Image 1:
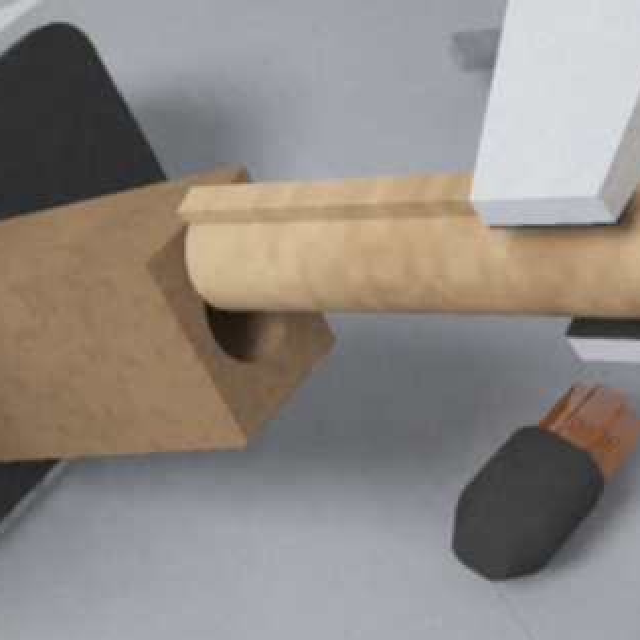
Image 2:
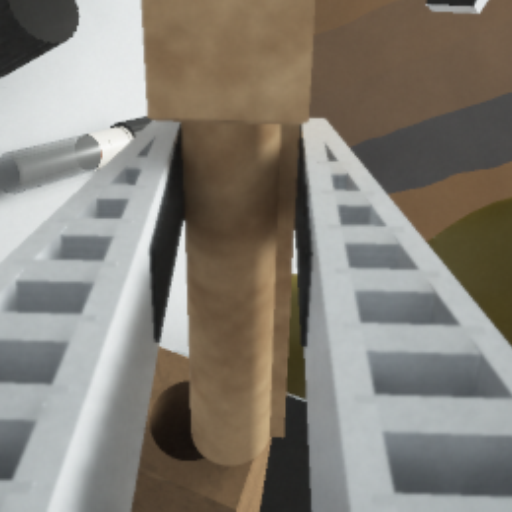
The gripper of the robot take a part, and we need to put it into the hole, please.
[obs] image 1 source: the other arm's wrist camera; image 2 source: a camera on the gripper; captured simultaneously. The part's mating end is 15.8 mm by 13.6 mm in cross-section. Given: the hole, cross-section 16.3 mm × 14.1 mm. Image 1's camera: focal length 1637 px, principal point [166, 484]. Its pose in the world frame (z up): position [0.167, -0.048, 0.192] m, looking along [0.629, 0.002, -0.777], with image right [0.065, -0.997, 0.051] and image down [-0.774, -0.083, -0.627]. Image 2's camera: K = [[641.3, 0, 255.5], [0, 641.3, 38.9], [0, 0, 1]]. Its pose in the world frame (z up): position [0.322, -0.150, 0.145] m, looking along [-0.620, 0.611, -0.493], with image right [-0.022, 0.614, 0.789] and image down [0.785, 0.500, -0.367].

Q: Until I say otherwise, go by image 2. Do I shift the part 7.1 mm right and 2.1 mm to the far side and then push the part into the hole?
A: No. That move goes the wrong way. Swing the part's tail end 4° right and 6° to the near side, pivoting on its leading end. Turn it 18° clockwise, as seen from its tail end. Move the part 7.1 mm left and 2.1 mm to the far side. Then slide it straight in.
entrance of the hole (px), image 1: [246, 304]
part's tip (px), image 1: [227, 250]
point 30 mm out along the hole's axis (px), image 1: [451, 273]
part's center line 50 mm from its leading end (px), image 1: [608, 244]
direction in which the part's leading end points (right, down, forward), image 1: [-0.68, -0.09, 0.73]
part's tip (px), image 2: [231, 427]
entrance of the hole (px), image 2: [190, 418]
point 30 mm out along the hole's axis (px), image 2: [197, 300]
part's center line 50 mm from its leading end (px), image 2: [231, 182]
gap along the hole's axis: 1.8 mm
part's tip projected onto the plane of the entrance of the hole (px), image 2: [230, 433]
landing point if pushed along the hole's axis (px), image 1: [215, 252]
